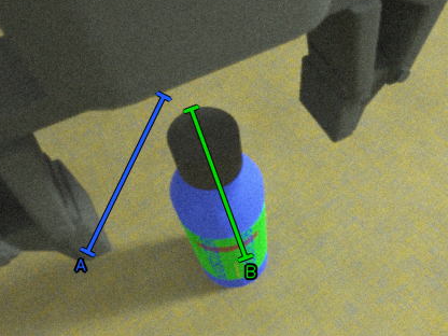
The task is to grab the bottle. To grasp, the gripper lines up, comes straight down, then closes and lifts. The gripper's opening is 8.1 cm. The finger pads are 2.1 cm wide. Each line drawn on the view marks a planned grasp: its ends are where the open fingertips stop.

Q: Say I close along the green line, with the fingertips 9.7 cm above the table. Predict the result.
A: It's held firmly, and lifts cleanly.
